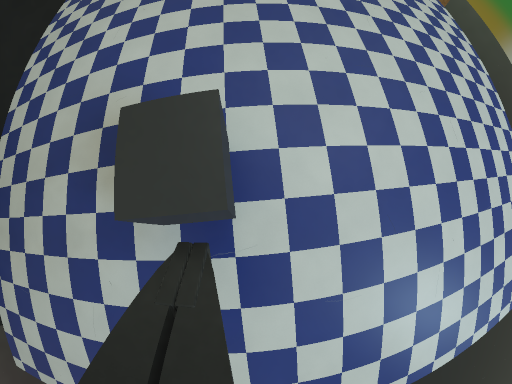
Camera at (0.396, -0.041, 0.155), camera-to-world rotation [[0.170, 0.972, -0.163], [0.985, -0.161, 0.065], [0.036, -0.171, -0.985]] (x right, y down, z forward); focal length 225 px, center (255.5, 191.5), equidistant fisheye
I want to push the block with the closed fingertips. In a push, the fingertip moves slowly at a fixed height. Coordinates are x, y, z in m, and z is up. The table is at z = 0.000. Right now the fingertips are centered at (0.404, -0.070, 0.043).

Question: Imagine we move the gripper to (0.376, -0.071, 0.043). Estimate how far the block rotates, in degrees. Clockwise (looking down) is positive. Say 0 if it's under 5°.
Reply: 0

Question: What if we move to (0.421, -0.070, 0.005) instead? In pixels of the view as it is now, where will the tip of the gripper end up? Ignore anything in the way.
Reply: (212, 272)

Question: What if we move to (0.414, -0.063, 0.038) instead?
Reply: (213, 269)
